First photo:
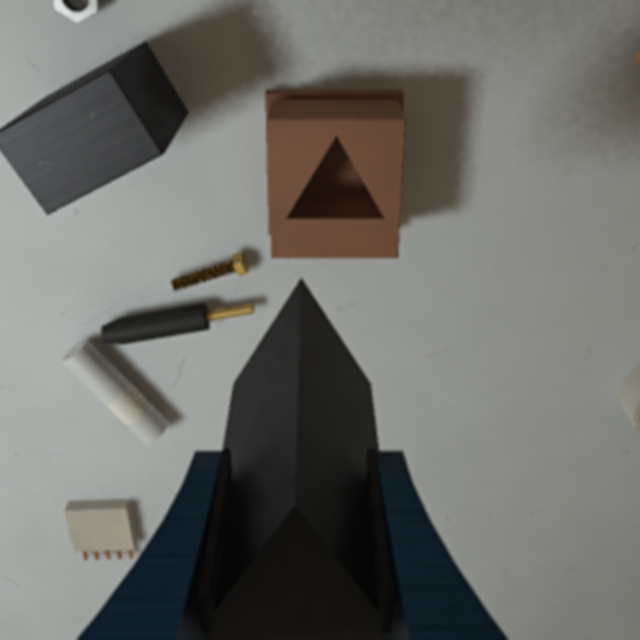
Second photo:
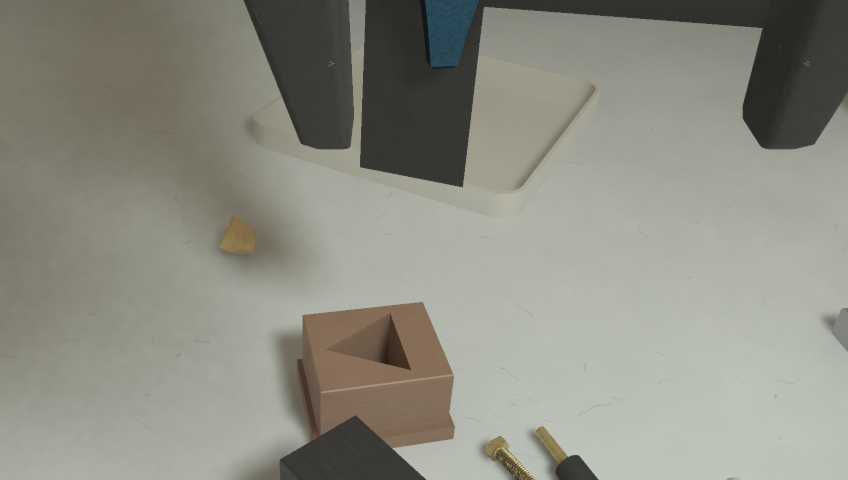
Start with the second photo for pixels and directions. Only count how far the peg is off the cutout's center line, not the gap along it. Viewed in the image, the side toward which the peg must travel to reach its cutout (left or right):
Left
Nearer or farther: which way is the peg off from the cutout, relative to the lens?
Nearer
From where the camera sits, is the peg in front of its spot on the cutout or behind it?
in front
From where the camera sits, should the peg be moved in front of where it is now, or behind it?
behind
